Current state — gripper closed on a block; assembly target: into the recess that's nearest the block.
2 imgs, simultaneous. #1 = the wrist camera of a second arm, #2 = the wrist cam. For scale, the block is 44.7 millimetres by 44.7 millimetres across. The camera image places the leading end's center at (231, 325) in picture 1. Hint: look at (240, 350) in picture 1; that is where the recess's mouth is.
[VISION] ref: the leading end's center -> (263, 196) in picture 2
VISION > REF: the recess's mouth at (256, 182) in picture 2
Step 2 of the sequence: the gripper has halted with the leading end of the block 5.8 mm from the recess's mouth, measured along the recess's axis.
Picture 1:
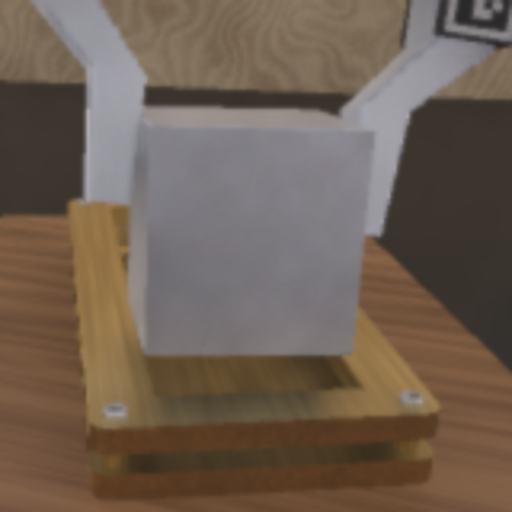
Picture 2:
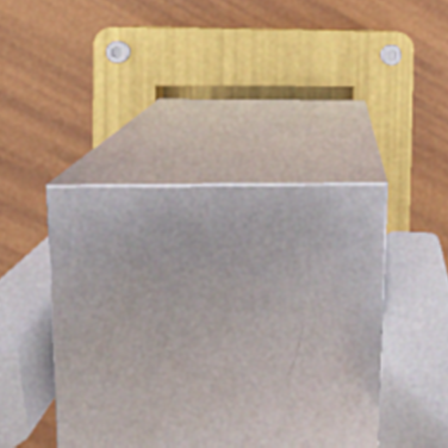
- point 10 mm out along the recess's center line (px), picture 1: (242, 310)
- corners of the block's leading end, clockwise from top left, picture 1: (128, 299), (301, 299), (352, 355), (144, 357)
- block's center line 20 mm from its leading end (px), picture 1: (235, 240)
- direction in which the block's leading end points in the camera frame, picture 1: [-0.03, 0.94, 0.35]
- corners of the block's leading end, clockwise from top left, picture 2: (159, 99), (364, 100), (359, 287), (162, 292)
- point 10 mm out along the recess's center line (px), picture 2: (251, 196)
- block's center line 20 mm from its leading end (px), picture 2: (250, 241)
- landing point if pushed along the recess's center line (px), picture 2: (265, 188)
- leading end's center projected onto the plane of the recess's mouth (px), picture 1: (230, 347)
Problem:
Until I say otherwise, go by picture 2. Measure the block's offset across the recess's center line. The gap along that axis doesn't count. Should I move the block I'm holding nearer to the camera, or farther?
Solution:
I should move it nearer.
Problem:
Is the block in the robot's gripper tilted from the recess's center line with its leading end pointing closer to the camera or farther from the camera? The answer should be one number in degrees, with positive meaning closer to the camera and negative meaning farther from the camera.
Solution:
5
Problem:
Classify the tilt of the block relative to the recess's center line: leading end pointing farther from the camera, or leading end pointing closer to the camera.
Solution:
closer
